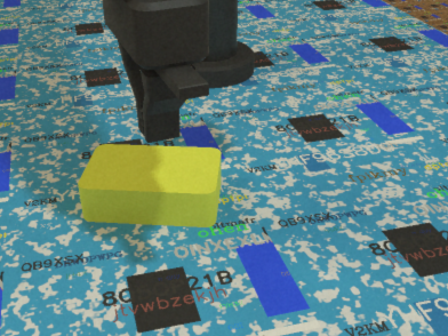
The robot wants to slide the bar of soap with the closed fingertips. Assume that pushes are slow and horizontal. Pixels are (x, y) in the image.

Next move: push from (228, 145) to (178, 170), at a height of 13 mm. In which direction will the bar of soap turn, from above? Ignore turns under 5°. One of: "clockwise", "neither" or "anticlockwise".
clockwise
